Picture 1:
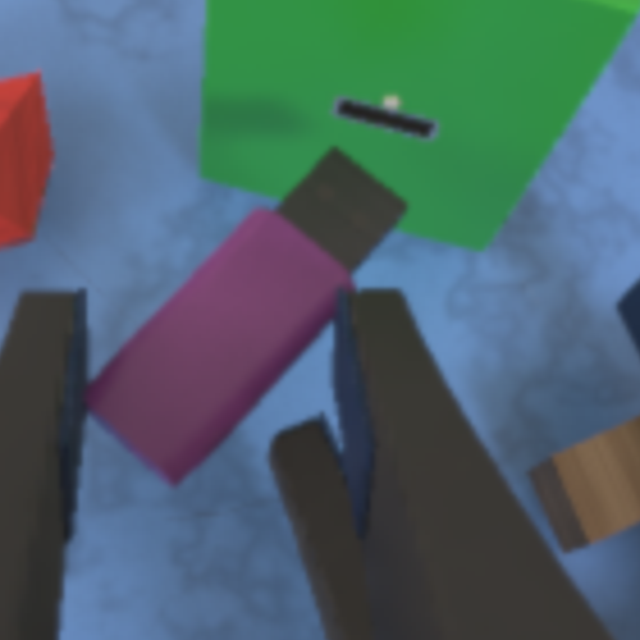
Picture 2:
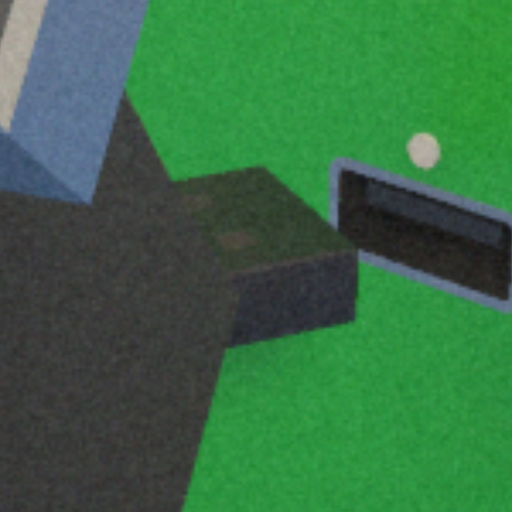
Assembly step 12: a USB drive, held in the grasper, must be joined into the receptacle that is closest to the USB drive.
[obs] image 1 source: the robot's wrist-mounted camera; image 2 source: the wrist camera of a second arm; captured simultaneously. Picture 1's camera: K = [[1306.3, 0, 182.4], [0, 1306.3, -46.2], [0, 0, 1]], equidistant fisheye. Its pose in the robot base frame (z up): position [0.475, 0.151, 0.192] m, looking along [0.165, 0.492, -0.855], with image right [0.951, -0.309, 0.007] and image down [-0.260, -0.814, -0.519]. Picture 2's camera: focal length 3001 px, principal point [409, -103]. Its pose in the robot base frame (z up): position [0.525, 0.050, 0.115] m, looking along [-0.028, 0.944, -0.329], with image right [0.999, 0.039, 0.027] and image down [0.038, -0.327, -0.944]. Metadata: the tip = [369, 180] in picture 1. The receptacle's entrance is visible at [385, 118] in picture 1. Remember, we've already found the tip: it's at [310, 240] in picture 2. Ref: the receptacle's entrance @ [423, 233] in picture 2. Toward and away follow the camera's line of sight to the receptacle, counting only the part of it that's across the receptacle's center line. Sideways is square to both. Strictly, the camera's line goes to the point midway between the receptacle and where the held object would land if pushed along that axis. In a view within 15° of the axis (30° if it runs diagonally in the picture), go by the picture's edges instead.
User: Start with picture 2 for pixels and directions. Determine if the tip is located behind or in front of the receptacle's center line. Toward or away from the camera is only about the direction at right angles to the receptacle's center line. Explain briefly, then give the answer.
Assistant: Picture 2: tip at [310, 240], receptacle at [423, 233]
Picture 1: tip at [369, 180], receptacle at [385, 118]
Let g be the gap along the axis, d the offset away from picture 2's camera, and s the offset downward in picture 2
s ≈ -2.7 mm
In picture 2 it looks 5.6 mm out along the axis: 0.68 g + 0.73 d + 0.01 s = 5.6
In picture 1 it looks -0.1 mm across the axis (right is positive): -0.81 d + 0.59 s = -0.1
Solving: g = 10.3 mm, d = -1.8 mm
Final answer: in front

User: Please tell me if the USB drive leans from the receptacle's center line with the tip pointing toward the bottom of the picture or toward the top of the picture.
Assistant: down

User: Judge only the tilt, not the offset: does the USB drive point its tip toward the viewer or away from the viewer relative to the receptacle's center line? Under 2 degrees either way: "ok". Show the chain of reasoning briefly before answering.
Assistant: If it were straight, the USB drive would be seen about 45° from end-on
It's seen about 66° from end-on
Its rear end leans 66 - 45 = 21° away from the viewer, so its tip points toward the viewer
Final answer: toward

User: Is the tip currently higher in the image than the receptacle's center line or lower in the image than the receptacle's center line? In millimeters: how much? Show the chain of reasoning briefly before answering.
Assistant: Tip at [310, 240], receptacle at [423, 233]
Gap along the axis ≈ 10.3 mm
Pushed straight in, it lands at [422, 180]
Its miss has a component of 47.1 px toward the top of the picture
Scale that way ≈ 17.54 px/mm
Offset = 47.1 / 17.54 = 2.7 mm
Final answer: higher, 2.7 mm
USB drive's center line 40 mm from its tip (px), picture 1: [147, 421]
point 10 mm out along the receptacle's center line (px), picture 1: [368, 188]
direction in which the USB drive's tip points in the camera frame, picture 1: [0.67, -0.63, 0.39]
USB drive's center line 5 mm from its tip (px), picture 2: [226, 257]
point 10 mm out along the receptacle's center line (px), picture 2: [315, 294]
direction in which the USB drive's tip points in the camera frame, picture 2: [0.89, -0.13, 0.45]
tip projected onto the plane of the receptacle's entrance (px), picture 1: [387, 107]

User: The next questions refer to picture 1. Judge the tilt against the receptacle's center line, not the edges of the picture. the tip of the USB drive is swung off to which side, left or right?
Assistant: right
